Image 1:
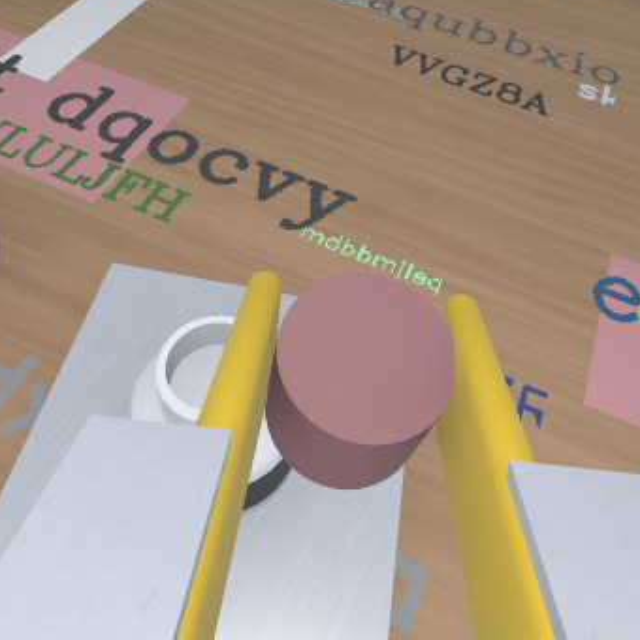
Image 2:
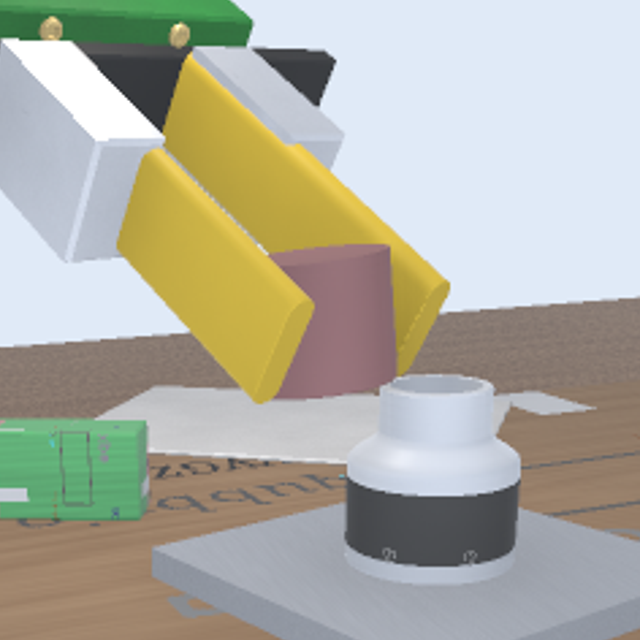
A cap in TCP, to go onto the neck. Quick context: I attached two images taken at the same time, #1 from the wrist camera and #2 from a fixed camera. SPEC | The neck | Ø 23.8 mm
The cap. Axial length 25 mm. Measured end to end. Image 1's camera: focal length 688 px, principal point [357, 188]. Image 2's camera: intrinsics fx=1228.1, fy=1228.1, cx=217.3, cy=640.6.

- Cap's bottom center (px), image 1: [344, 407]
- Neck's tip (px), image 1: [215, 364]
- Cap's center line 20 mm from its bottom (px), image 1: [363, 363]
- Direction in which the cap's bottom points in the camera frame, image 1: [-0.18, 0.61, 0.77]
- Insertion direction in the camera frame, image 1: [-0.11, 0.67, 0.73]
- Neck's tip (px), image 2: [436, 384]
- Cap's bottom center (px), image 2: [321, 382]
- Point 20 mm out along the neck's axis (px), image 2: [441, 286]
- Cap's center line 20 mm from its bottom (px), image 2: [313, 280]
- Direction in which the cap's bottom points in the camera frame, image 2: [0.12, 0.92, 0.38]
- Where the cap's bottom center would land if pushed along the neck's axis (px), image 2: [321, 397]
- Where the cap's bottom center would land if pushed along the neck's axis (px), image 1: [342, 413]

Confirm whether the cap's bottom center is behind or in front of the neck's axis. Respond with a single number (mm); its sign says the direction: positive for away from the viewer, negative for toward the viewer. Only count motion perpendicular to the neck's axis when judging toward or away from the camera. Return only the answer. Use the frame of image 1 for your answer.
-9.9

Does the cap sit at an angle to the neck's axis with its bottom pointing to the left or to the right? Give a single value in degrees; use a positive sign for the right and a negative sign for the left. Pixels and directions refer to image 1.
-4

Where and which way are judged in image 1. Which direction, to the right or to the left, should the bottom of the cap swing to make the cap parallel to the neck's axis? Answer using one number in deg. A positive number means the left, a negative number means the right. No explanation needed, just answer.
-4

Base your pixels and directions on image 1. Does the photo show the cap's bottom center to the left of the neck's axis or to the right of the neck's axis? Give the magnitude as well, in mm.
Right, 25.7 mm

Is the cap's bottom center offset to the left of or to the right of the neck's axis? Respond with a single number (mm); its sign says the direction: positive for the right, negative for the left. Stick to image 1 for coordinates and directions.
25.7

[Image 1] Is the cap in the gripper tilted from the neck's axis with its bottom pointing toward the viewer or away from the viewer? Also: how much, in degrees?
Away, 4°

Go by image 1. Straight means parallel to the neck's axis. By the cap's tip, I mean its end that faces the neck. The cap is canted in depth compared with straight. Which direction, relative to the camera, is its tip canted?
Away from the camera

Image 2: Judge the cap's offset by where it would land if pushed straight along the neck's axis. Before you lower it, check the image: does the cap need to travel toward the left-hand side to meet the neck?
No

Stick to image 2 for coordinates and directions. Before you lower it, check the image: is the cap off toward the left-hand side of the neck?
Yes
